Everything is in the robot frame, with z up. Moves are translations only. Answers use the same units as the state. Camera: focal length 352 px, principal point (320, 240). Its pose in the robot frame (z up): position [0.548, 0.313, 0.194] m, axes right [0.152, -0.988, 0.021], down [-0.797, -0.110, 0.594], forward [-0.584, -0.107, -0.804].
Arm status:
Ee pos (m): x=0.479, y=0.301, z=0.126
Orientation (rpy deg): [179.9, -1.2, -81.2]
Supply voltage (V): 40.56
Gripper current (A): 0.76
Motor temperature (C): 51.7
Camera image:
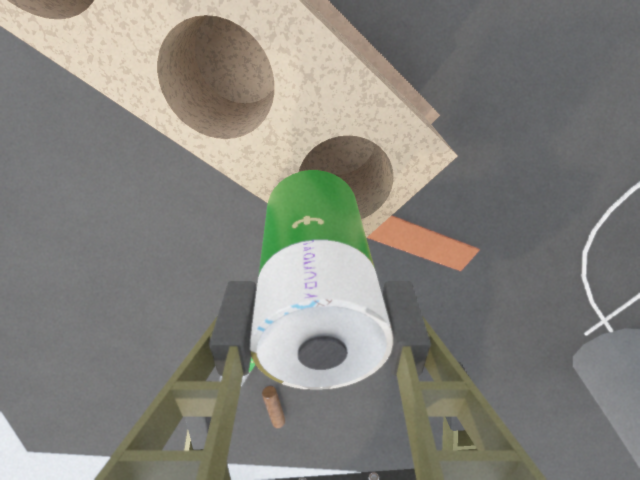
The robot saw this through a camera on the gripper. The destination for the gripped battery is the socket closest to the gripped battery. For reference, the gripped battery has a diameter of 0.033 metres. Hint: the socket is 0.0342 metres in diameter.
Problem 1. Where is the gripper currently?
x=0.479, y=0.301, z=0.126
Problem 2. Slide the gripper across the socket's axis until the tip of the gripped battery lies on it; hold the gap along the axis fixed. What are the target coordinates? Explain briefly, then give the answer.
Now at x=0.479, y=0.301, z=0.126
Move by x=0.012, y=-0.010, z=0.000
x: 0.479 + 0.012 = 0.491
y: 0.301 - 0.010 = 0.291
z: 0.126 + 0.000 = 0.126
So: x=0.491, y=0.291, z=0.126
